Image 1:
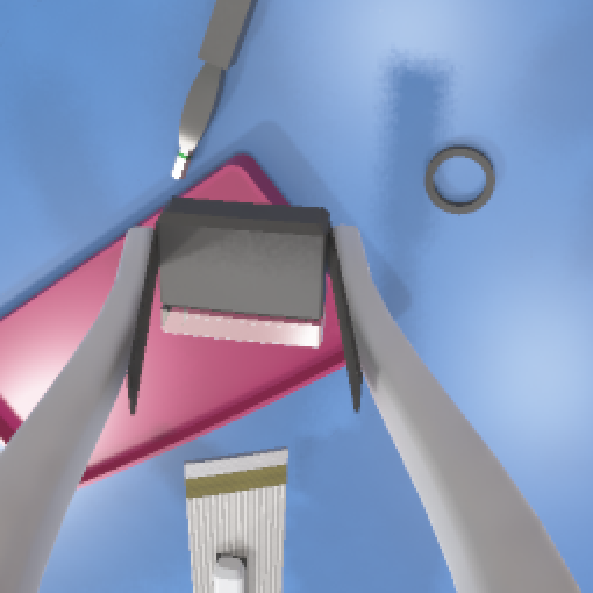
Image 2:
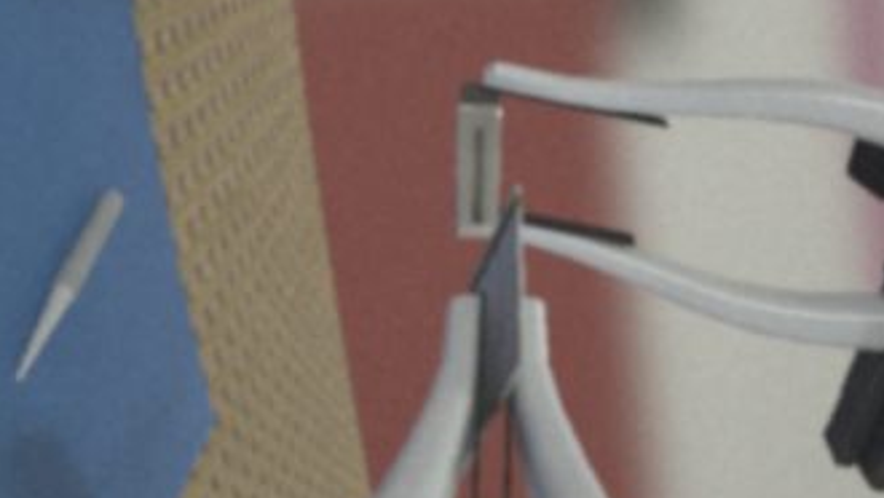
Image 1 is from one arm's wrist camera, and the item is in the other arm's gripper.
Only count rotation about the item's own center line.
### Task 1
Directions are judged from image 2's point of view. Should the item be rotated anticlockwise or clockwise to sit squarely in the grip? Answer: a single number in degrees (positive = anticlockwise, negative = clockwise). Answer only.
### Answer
23

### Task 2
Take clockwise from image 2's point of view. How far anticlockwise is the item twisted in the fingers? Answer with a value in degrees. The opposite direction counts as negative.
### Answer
-23
